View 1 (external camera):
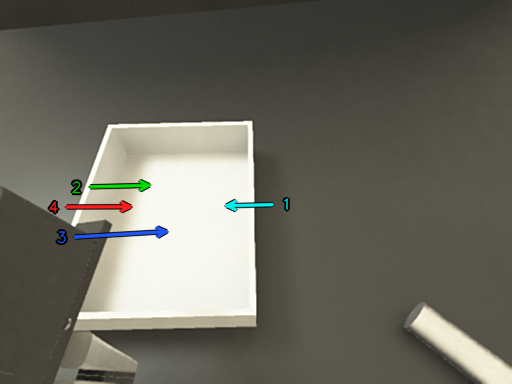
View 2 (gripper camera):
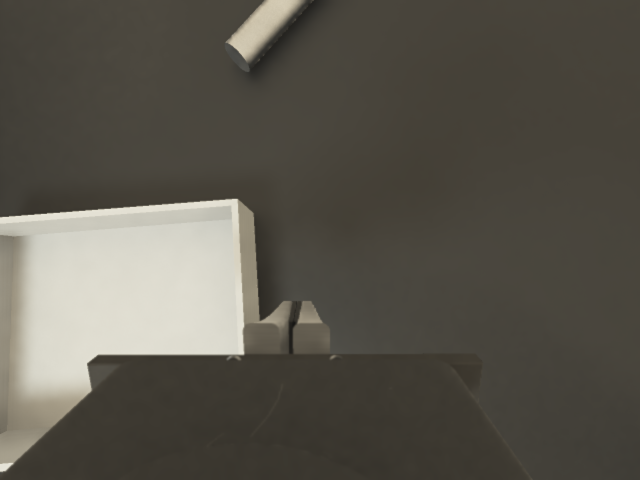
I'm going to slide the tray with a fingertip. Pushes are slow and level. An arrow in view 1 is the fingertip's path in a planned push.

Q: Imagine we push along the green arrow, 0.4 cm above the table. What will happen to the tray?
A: It slides, and turns clockwise by about 15° (seen from above).
